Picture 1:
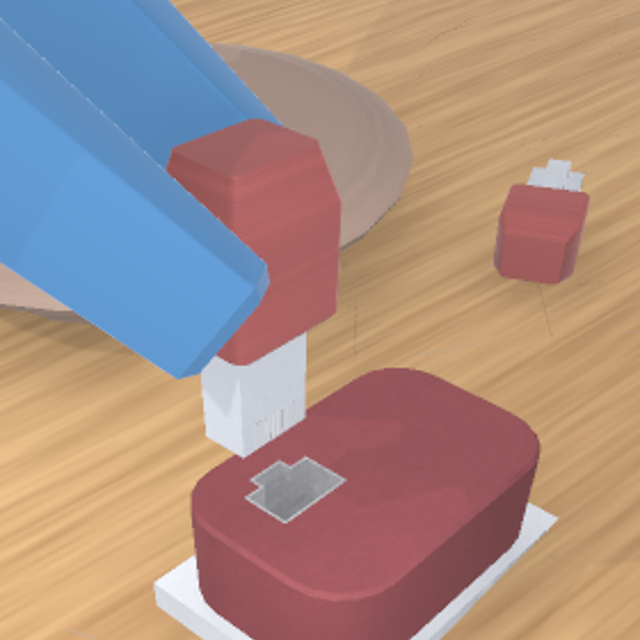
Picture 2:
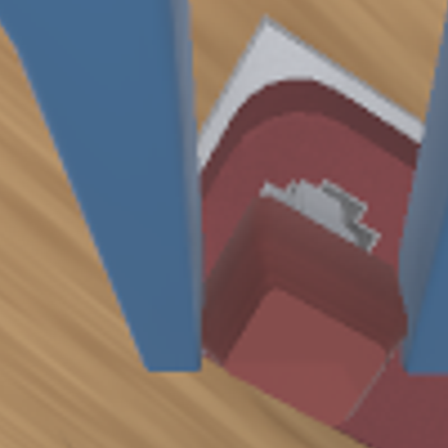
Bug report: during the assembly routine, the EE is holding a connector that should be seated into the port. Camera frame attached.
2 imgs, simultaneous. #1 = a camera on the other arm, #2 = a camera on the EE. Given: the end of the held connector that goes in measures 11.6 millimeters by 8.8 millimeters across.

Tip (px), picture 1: [256, 428]
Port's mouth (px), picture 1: [296, 489]
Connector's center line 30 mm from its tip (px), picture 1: [247, 188]
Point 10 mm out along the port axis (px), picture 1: [296, 430]
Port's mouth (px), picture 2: [319, 235]
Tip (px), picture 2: [296, 232]
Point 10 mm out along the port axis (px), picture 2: [322, 265]
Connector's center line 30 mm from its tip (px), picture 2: [304, 341]
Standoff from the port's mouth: 11.8 mm
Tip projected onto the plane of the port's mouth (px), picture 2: [293, 198]
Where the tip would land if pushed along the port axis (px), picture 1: [258, 499]
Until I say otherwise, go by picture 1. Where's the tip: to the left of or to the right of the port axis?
Left
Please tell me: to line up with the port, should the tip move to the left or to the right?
Right
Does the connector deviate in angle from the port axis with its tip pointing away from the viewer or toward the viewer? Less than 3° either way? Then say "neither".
neither
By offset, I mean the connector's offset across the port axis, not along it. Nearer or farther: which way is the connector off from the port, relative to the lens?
Nearer
